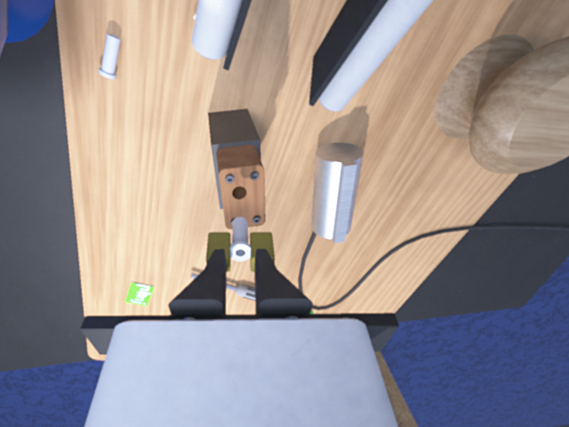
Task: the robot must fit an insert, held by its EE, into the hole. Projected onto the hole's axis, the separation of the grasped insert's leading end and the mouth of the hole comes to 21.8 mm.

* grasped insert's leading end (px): x=240, y=223
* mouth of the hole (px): x=239, y=193
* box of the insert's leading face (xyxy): [232, 217, 247, 229]
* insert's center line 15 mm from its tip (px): x=240, y=242
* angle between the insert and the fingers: 4°
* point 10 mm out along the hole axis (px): x=241, y=202
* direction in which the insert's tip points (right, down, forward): [-0.02, -0.67, 0.74]
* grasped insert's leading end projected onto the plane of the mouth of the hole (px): x=235, y=200

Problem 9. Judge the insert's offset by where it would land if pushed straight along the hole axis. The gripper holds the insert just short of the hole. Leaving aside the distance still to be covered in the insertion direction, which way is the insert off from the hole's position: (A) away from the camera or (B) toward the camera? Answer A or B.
A

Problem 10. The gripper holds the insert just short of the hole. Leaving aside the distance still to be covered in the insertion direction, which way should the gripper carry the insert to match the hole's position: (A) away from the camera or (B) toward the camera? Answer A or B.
B

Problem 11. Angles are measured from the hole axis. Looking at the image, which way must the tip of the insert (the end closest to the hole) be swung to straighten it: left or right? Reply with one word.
left

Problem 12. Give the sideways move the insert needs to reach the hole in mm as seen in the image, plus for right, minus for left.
+3 mm

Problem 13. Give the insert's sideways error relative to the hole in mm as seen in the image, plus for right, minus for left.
-3 mm
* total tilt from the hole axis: 6°
